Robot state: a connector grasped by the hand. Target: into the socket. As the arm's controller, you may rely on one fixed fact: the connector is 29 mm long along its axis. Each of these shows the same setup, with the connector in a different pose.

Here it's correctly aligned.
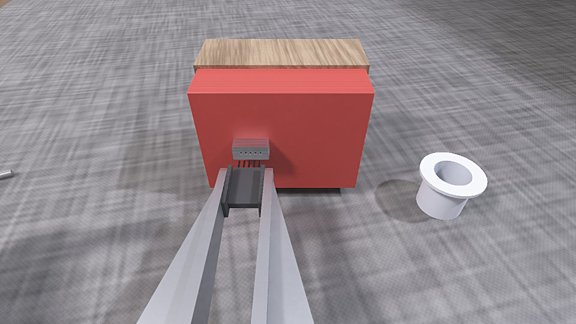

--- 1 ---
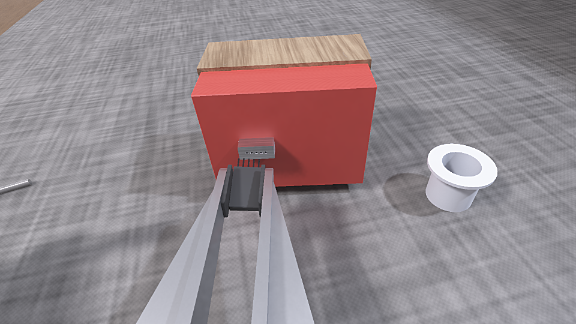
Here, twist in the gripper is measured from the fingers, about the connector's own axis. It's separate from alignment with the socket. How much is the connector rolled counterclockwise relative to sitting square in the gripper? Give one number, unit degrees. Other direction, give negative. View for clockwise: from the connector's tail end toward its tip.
-4.2
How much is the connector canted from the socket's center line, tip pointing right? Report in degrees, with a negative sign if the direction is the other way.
-1.9
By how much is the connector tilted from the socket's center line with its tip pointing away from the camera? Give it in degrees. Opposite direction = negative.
-7.5
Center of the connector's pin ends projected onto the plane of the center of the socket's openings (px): (250, 149)
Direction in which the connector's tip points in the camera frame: [-0.01, -0.77, 0.64]

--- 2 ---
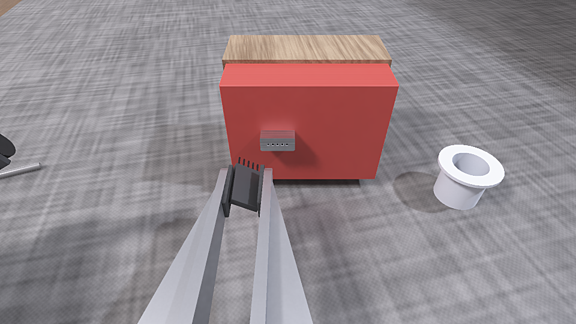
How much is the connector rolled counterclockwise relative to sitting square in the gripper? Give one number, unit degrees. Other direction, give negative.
-30.4
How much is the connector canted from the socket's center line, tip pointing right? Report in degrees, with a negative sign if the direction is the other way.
-1.4
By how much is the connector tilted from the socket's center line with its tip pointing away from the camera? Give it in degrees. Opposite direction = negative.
0.3
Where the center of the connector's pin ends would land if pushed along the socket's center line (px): (251, 143)
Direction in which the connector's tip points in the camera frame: [-0.02, -0.67, 0.74]
